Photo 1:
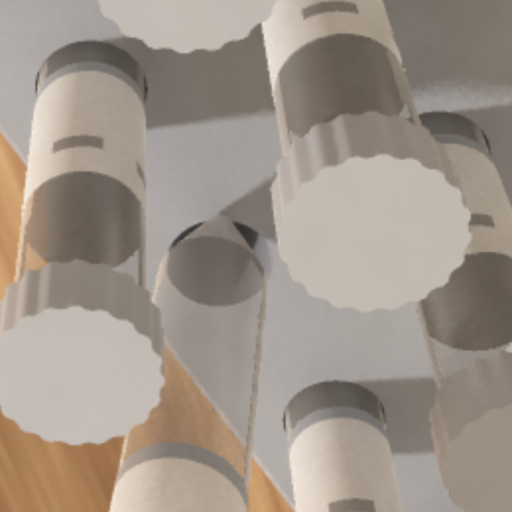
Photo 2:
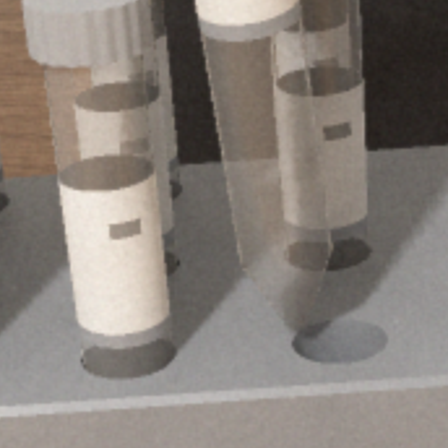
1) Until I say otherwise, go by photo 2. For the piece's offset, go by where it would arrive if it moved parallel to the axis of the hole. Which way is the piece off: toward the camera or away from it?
Away from the camera, 3.5 mm.
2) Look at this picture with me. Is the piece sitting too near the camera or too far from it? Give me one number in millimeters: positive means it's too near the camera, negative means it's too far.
-3.5 mm
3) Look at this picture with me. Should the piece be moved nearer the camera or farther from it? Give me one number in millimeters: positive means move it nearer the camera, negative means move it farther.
+3.5 mm
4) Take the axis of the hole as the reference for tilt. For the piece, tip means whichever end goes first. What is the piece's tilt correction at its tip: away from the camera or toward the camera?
The tip needs 6° toward the camera.
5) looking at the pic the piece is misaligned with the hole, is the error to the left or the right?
to the left
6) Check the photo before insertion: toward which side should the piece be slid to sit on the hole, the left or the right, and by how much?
The right, 6.1 mm
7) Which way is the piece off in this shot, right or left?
It's off to the left.
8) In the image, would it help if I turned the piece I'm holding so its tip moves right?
No
